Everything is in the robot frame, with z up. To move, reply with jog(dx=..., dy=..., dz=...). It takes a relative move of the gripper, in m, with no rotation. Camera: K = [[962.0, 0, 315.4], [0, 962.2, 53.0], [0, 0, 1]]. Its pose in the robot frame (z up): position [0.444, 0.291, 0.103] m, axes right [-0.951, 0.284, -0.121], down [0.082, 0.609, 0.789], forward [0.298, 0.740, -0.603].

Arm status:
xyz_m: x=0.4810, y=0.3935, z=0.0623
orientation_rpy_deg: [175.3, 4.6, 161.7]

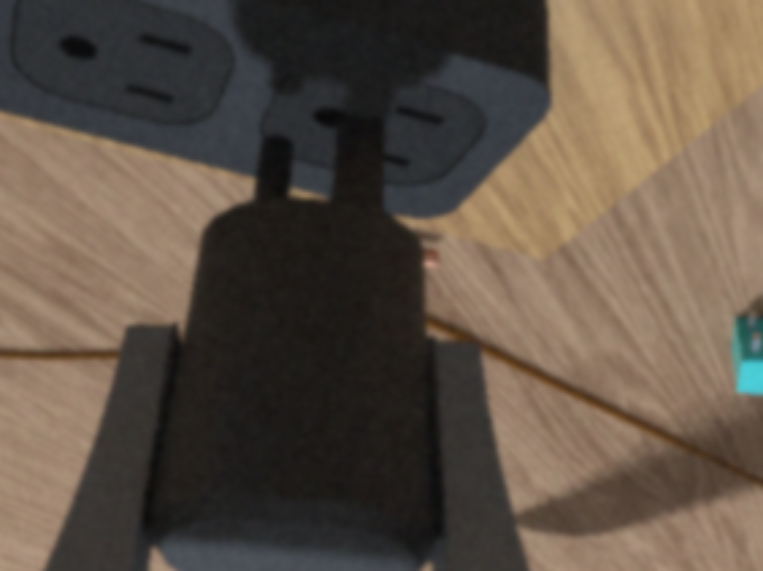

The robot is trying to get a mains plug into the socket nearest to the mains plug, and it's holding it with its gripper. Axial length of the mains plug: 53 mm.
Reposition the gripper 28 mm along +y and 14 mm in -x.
jog(dx=-0.0140, dy=0.0280, dz=0.0000)
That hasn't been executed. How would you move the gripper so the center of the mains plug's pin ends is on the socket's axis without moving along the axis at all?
jog(dx=-0.0050, dy=0.0055, dz=0.0000)
